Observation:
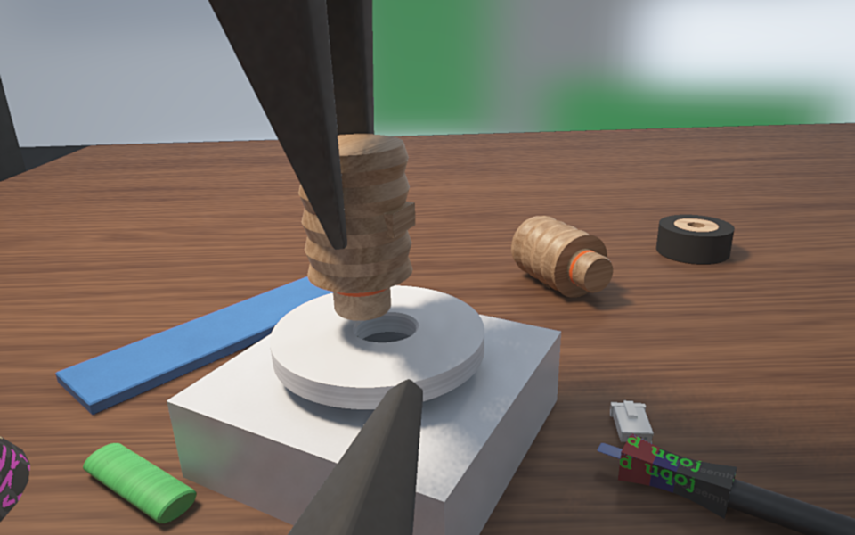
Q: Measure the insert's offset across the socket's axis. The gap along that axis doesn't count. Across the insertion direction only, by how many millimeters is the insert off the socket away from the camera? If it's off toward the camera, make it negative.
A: +2 mm

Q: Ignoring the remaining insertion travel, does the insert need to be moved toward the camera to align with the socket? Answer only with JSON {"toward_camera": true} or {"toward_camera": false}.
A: {"toward_camera": true}

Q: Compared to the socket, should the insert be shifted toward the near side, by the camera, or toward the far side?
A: Toward the near side, 2 mm.

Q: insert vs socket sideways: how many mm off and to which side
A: 7 mm, left

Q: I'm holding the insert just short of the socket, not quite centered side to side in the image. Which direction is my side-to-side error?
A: Leftward.

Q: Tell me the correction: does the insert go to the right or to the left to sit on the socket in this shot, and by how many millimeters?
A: To the right, 7 millimeters
